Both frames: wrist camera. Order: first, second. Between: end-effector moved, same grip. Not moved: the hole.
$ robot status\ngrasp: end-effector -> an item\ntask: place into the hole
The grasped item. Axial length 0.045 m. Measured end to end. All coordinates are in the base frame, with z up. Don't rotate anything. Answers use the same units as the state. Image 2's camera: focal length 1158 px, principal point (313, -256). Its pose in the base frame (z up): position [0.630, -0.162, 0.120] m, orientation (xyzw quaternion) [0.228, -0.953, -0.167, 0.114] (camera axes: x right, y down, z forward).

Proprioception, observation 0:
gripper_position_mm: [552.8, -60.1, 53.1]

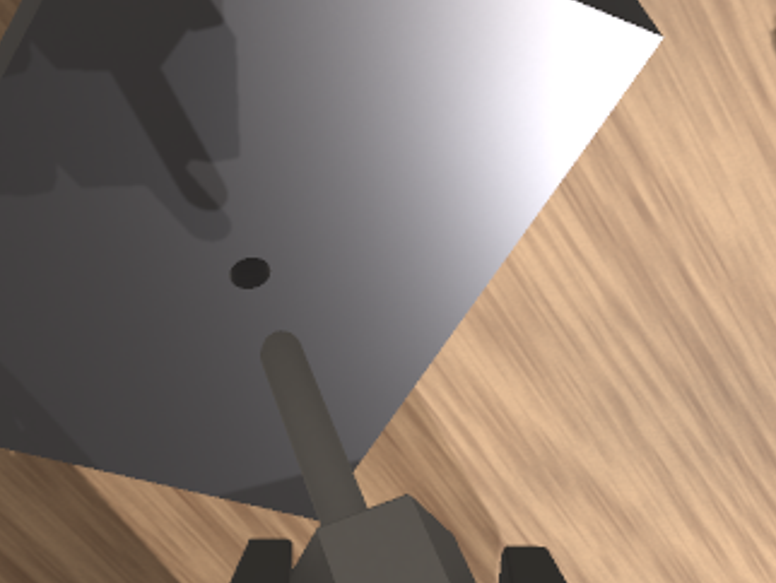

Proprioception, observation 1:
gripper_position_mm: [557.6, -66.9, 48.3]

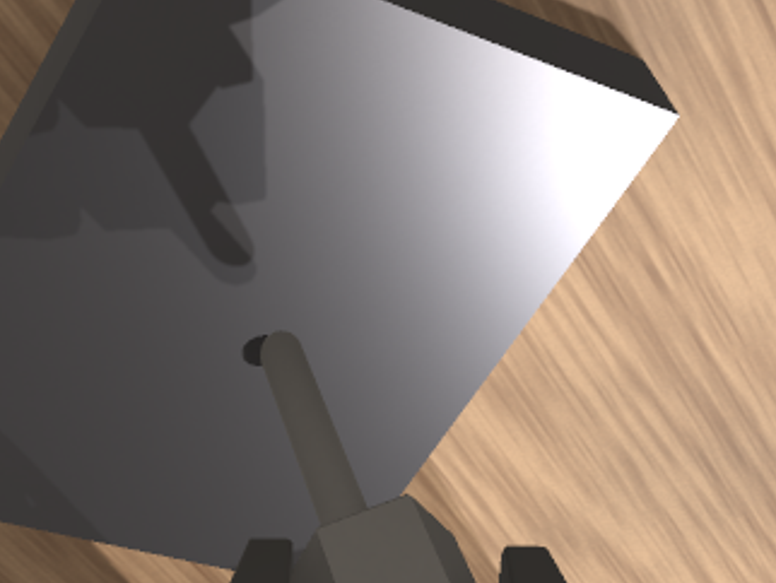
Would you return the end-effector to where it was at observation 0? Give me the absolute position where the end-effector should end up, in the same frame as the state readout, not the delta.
[552.8, -60.1, 53.1]
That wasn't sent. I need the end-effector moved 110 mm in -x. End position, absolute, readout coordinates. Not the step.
[447.6, -66.9, 48.3]
